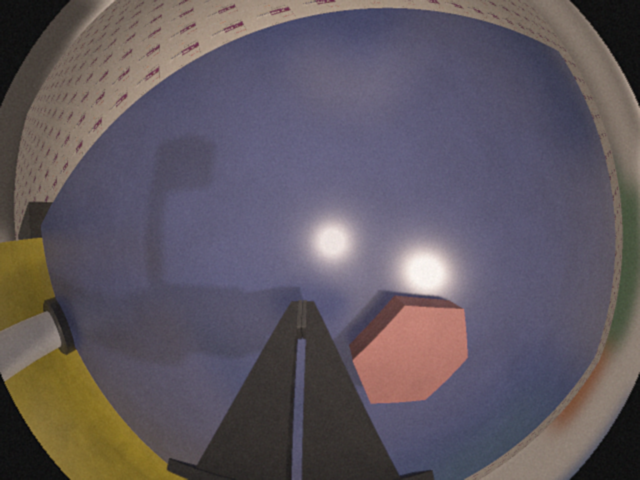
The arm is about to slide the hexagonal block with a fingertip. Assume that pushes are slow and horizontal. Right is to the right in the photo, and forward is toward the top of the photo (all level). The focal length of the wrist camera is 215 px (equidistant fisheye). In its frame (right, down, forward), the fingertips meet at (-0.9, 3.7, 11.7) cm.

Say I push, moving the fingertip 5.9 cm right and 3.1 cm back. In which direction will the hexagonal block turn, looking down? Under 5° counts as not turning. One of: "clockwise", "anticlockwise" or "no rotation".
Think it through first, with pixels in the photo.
The push goes from (303, 306) to (397, 346).
In the photo, it goes mostly right.
The center of mass is at (413, 354).
The push's line passes through the center of mass.
Pushing right, through the center of mass, slides it with almost no turn.
Answer: no rotation

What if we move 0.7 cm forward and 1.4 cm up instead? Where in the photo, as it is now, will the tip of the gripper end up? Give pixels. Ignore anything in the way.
(301, 303)
